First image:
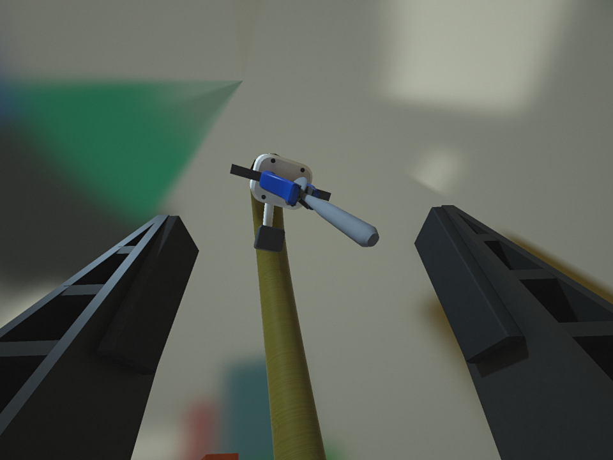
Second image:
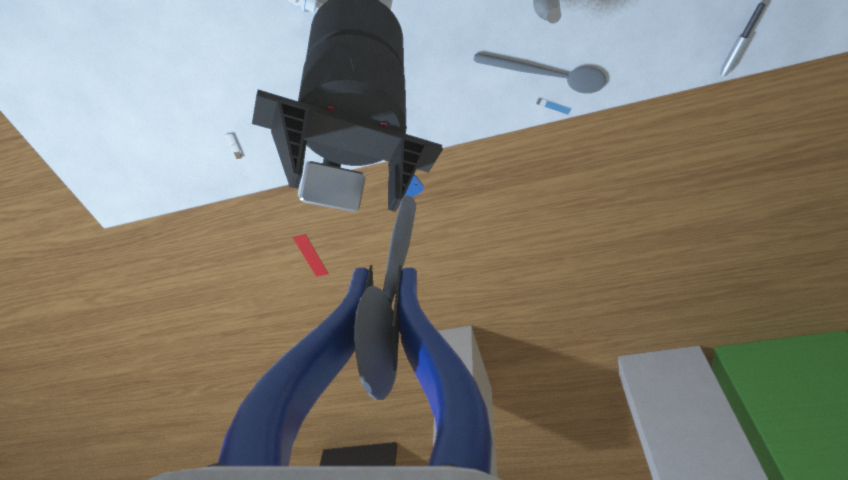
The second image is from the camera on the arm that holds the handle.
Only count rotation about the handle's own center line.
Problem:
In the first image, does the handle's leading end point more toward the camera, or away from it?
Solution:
Toward
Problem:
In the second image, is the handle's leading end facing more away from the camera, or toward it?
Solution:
Away
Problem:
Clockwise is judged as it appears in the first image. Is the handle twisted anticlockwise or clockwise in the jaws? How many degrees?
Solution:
Clockwise, 18°
